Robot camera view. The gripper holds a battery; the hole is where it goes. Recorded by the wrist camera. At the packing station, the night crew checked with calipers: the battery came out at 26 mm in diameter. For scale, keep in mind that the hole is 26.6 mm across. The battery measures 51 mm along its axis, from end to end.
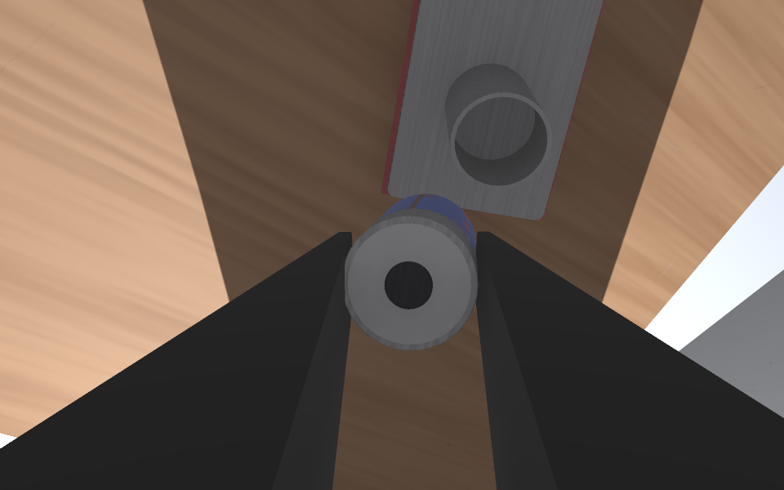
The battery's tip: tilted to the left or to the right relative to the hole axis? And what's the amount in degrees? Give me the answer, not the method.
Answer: right, 1.2 degrees

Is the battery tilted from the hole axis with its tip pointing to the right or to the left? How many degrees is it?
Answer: right, 1.2 degrees
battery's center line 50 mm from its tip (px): (408, 284)
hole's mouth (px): (500, 142)
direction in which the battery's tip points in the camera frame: [0.11, -0.15, 0.98]
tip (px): (425, 244)

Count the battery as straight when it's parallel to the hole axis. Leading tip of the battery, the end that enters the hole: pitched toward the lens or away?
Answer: Away

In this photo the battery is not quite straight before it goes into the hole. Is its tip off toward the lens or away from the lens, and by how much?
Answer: Away from the lens, 17.2°
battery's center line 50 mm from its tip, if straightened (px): (428, 355)
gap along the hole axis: 0.033 m
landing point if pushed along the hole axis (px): (423, 195)

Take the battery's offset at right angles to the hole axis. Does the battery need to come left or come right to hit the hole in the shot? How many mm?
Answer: Right, 25 mm
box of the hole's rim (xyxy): [454, 97, 547, 185]

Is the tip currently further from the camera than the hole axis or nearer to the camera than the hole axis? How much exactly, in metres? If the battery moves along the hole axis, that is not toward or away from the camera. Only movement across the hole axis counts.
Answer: further, 0.012 m
